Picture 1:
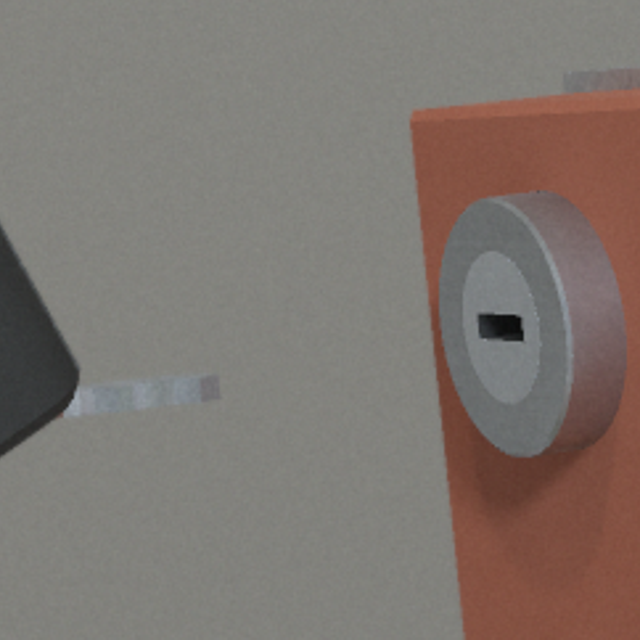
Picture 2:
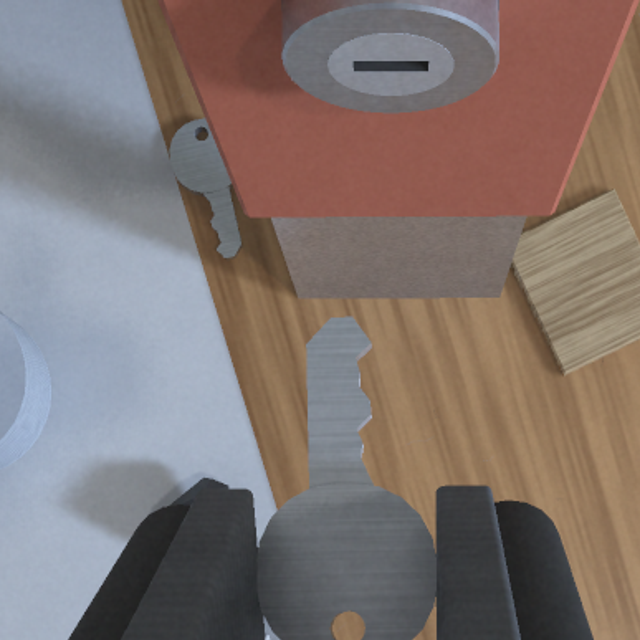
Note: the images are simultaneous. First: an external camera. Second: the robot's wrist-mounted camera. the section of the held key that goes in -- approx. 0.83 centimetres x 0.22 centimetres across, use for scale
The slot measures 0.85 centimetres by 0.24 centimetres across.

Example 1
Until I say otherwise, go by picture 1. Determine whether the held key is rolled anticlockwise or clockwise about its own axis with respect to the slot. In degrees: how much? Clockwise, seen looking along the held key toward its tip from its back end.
1 degree anticlockwise
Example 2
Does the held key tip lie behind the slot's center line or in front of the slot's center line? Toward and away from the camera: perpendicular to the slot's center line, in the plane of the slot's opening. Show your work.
Picture 1: tip at (213, 385), slot at (500, 327)
Picture 2: tip at (342, 319), slot at (390, 66)
Let g be the gap along the axis, d the offset away from picture 1's camera, and s the offset downward in picture 1
s ≈ 1.6 mm
In picture 1 it looks 27.1 mm out along the axis: 0.87 g + 0.5 d = 27.1
In picture 2 it looks -5.9 mm across the axis (right is positive): -0.99 d + 0.11 s = -5.9
Solving: g = 27.6 mm, d = 6.1 mm
So: behind
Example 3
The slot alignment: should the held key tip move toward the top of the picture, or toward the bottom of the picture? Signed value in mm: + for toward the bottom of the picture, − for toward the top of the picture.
-1.6
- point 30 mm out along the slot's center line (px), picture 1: (216, 367)
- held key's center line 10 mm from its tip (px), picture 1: (115, 397)
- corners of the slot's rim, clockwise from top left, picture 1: (476, 312), (521, 315), (524, 342), (479, 338)
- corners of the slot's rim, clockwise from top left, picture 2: (352, 60), (428, 60), (428, 71), (353, 71)
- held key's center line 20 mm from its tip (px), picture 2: (345, 493)
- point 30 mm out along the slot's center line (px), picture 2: (393, 334)
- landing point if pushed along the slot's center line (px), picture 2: (339, 75)
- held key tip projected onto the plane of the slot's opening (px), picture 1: (472, 348)
